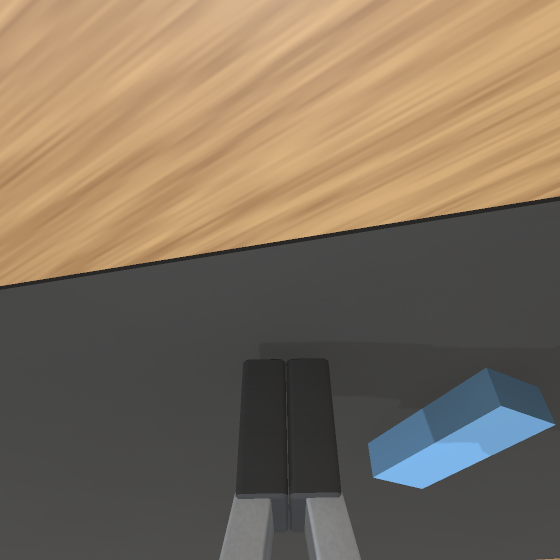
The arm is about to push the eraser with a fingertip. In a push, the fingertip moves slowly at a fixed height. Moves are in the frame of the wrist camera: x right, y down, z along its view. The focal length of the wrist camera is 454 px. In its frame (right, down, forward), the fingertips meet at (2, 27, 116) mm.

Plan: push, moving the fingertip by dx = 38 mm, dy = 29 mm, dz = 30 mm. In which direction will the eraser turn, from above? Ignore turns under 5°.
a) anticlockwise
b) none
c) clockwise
a
